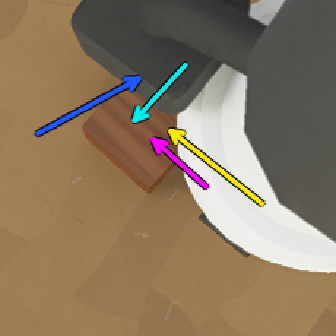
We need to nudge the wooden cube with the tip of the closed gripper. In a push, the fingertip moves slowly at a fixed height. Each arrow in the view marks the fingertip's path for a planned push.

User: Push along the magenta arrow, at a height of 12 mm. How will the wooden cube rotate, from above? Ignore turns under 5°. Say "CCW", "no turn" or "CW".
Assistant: no turn
